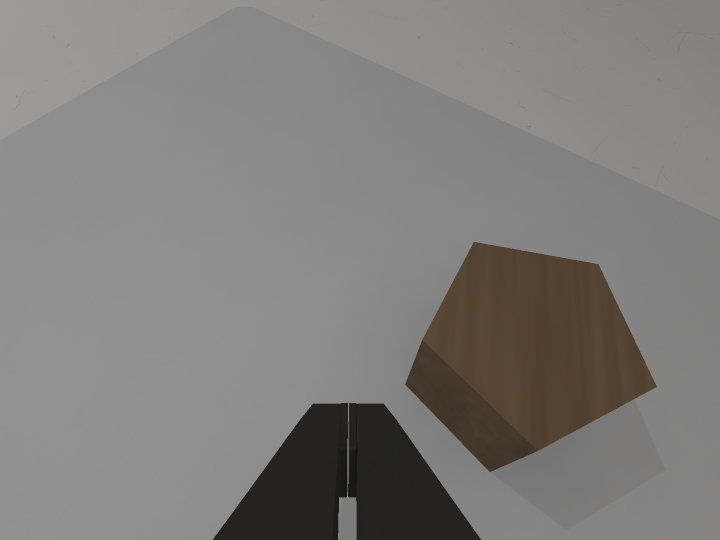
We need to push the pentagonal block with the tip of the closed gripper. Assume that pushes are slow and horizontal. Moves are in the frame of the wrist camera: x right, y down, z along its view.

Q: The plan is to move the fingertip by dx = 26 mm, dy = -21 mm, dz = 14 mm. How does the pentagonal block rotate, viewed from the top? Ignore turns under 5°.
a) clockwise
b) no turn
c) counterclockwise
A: a

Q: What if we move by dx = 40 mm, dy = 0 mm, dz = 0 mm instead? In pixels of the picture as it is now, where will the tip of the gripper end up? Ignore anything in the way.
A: [515, 425]

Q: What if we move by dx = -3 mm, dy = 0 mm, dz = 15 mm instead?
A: [339, 404]

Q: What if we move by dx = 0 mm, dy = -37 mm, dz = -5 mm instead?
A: [347, 267]
